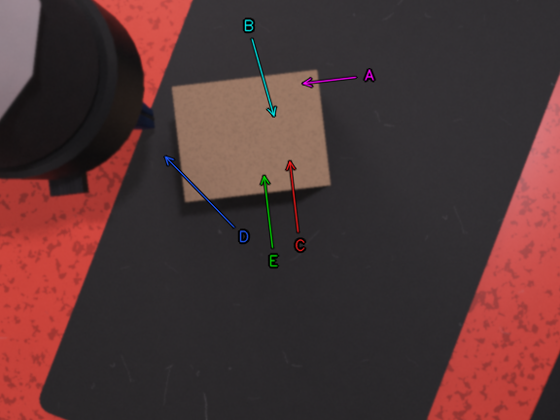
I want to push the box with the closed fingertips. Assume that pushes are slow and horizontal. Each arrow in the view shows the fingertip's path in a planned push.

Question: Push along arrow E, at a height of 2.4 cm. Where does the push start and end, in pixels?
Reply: From (272, 247) to (264, 176)

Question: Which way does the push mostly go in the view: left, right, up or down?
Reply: up

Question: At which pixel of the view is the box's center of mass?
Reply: (259, 141)

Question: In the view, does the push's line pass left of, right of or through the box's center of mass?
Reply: Through it

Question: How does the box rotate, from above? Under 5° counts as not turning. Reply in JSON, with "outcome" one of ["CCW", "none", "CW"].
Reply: {"outcome": "none"}
